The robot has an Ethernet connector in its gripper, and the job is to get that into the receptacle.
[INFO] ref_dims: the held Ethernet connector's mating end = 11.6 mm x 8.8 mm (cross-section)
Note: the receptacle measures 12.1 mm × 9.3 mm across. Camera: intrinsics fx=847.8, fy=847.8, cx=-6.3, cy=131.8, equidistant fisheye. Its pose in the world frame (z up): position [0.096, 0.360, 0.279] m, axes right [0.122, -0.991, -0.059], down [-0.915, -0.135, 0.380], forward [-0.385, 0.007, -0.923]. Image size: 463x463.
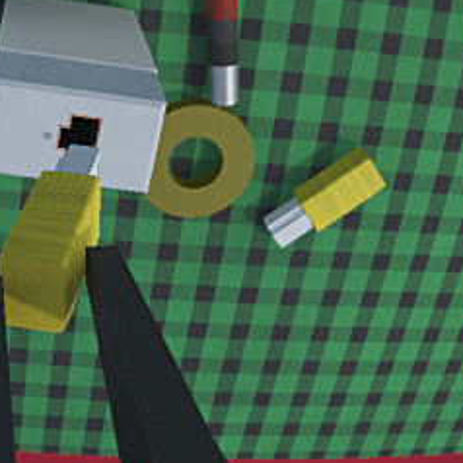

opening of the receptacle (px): (82, 140)
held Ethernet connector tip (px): (85, 169)
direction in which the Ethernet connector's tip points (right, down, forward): [0.29, -0.43, 0.86]
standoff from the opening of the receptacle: 25 mm
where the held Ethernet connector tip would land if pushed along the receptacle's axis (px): (81, 126)
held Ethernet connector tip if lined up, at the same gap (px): (86, 184)
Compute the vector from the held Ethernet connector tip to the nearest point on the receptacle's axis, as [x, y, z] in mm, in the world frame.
[-3.5, -0.9, 0.0]
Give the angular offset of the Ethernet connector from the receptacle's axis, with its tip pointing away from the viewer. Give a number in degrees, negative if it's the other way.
-2.3
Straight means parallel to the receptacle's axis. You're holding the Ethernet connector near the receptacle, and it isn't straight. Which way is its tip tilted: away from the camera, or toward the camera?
toward
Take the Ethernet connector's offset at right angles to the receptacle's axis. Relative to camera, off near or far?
Near
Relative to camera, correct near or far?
Far
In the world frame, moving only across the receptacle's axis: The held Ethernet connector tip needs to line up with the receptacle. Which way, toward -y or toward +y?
-y
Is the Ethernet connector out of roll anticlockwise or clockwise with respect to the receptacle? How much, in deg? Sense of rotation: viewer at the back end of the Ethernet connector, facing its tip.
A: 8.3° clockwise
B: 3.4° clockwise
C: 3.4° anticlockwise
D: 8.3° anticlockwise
D
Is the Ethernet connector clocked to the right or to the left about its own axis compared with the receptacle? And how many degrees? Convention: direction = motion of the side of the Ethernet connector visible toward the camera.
left, 8.3°
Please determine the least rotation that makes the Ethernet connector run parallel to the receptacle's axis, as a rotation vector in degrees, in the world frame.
[13, 6, 0]
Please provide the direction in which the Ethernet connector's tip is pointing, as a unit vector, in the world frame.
[0.10, -0.22, -0.97]
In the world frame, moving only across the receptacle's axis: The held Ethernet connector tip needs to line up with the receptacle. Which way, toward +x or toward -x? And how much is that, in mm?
-x, 4 mm
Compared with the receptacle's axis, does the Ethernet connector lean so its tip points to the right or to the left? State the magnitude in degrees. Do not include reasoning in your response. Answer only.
right, 13.7°
